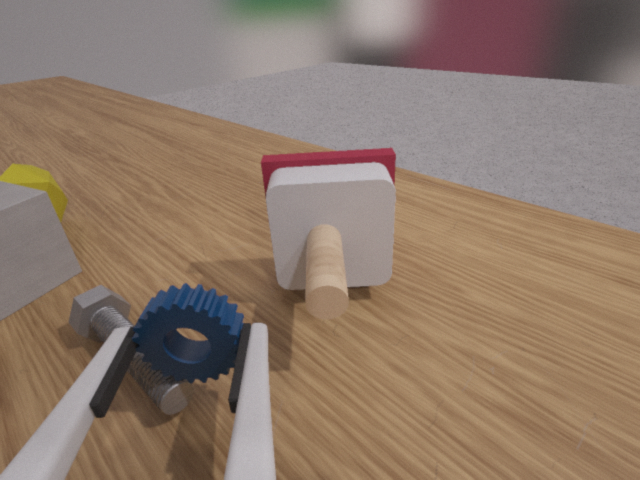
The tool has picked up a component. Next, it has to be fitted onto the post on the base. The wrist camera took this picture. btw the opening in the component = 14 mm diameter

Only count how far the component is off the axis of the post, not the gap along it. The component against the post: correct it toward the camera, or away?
toward the camera
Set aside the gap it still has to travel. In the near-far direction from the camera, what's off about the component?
It's too far from the camera.
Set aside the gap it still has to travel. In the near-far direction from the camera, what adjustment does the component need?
Move it nearer the camera.
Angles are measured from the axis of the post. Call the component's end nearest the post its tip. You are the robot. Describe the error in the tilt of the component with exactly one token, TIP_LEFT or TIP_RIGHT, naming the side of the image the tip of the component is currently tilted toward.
TIP_RIGHT
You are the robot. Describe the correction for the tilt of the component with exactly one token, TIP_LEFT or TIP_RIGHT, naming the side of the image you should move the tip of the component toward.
TIP_LEFT
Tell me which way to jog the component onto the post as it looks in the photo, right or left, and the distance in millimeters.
Right, 39.2 millimeters
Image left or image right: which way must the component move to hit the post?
Image right
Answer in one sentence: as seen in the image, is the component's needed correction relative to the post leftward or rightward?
Its needed correction is rightward.
